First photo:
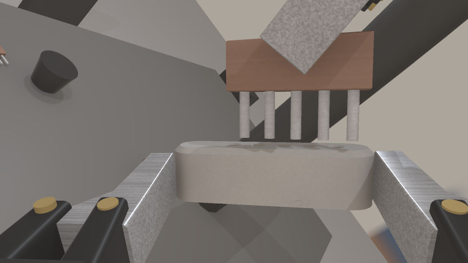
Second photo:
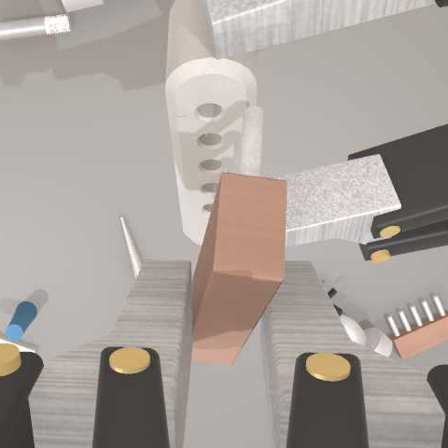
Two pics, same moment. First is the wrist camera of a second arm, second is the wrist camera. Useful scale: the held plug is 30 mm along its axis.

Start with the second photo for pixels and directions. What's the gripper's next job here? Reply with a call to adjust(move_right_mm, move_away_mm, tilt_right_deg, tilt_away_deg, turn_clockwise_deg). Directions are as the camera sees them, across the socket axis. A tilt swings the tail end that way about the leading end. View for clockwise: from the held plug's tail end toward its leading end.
adjust(-4.4, 3.8, 4, 0, -9)
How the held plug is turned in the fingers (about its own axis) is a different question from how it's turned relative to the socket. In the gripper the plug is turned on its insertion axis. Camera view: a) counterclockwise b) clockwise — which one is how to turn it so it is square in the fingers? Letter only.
a
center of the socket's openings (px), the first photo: x=283, y=145
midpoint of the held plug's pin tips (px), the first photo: x=295, y=139
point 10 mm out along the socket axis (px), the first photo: x=283, y=113
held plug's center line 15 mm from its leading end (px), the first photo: x=296, y=88
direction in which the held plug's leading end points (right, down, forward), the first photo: [0.00, 1.00, 0.08]
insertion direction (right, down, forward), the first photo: [0.02, 0.99, 0.15]
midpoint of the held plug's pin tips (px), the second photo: x=236, y=168
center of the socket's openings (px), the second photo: x=211, y=166
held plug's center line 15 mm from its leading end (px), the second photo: x=230, y=243
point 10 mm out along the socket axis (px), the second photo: x=211, y=213
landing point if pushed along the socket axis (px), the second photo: x=236, y=154
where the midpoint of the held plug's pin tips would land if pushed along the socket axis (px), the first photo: x=295, y=148
